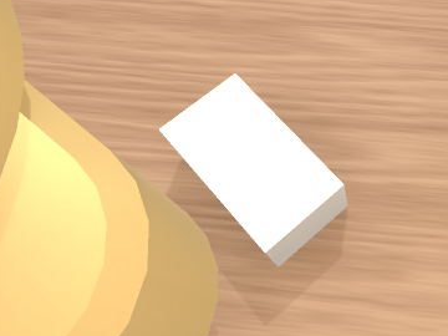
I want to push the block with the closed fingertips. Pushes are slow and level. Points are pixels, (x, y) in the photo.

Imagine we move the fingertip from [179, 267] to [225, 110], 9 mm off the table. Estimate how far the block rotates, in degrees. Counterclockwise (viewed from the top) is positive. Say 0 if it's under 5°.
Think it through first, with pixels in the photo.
In the photo, it goes mostly up.
The center of mass is at [256, 168]. Projected to the push's height, it's at [258, 172].
The push's line passes left of the center of mass.
Pushing up, left of the center of mass, turns it clockwise.
Answer: -38
